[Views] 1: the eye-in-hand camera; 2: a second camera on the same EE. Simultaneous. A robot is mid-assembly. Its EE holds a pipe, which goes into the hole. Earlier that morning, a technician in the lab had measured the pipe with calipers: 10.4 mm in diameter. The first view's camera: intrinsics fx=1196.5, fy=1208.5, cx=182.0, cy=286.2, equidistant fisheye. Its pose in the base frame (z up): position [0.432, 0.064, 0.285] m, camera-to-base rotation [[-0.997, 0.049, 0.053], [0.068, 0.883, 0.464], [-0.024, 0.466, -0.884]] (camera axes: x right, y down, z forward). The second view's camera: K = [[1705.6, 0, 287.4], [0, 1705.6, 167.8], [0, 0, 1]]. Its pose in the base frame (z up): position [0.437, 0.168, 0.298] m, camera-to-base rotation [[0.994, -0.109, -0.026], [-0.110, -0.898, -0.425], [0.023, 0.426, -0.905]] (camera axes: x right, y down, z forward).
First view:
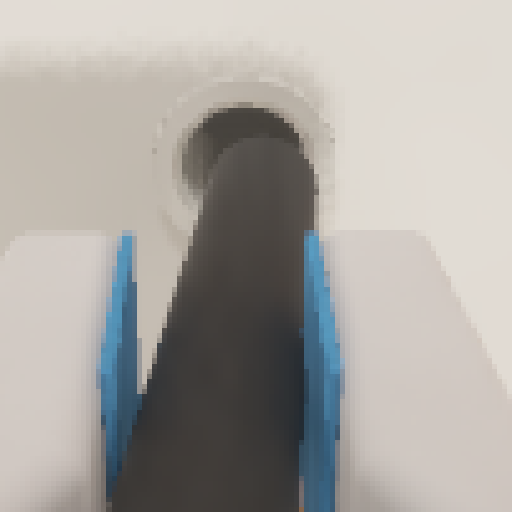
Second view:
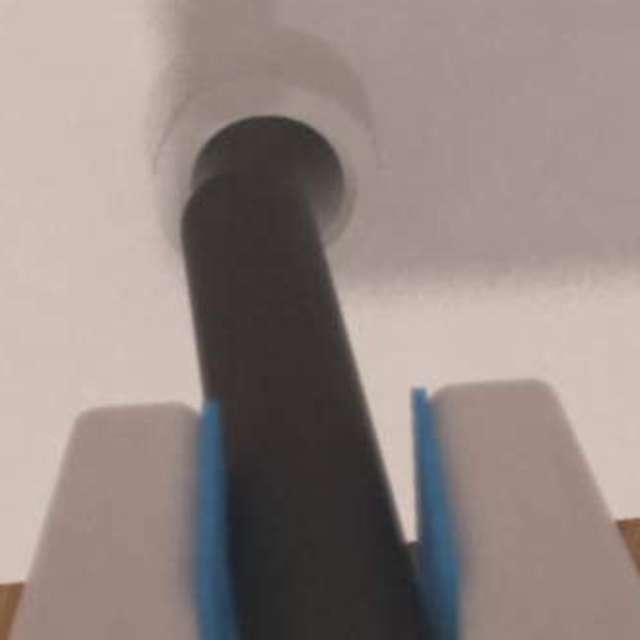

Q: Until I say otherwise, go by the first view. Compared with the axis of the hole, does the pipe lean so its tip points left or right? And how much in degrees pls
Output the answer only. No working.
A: 5° right
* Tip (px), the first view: x=263, y=189
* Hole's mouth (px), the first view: x=244, y=168
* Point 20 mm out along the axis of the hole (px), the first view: x=250, y=260
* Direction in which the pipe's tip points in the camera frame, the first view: [0.12, -0.41, 0.90]
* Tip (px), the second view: x=247, y=226
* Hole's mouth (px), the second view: x=267, y=191
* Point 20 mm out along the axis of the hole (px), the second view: x=271, y=318
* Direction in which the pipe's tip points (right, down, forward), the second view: [-0.12, -0.47, 0.87]
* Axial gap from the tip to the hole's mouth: 5.6 mm
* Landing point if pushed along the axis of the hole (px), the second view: x=247, y=194
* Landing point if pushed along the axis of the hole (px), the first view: x=261, y=167

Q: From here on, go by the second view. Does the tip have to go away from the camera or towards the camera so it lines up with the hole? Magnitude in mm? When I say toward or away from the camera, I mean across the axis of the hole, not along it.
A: 0.2 mm towards

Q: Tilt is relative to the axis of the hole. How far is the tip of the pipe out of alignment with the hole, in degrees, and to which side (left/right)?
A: 6 degrees, left

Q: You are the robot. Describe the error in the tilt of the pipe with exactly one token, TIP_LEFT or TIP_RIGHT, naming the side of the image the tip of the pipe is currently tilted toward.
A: TIP_LEFT

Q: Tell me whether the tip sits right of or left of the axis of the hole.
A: Left
